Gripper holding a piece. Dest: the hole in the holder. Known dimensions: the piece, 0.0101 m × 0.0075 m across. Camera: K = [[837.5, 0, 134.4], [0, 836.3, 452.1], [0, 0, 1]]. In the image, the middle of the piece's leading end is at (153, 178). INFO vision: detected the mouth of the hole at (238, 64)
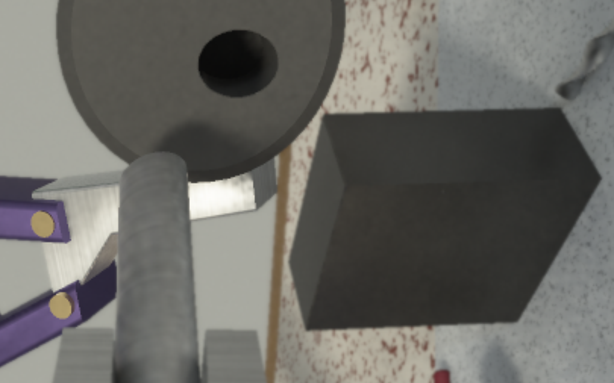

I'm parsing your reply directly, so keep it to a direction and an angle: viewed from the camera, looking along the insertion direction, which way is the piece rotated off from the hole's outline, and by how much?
counterclockwise 30°

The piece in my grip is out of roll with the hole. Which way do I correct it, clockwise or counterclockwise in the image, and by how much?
Clockwise, by 30°.

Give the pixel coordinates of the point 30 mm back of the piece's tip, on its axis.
(155, 324)

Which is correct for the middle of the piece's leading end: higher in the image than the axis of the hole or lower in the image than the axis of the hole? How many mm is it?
Lower, 13.6 mm

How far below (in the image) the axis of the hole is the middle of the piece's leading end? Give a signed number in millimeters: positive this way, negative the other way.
13.6

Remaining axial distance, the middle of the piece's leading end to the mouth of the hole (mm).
Hard to tell when looking along the axis: probably 7 to 21 mm. A look from the side would settle it.

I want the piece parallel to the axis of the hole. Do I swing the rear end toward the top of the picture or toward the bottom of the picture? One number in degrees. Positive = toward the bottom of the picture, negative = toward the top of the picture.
-20

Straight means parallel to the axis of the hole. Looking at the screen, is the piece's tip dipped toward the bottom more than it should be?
No

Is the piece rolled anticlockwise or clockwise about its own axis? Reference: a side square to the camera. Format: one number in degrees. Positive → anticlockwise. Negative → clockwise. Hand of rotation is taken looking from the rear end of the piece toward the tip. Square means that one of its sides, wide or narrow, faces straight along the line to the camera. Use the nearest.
28

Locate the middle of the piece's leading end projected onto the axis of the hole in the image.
(244, 72)

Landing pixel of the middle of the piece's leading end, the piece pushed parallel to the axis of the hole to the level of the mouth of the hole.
(153, 163)

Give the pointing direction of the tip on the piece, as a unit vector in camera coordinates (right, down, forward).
[0.00, -0.78, 0.63]
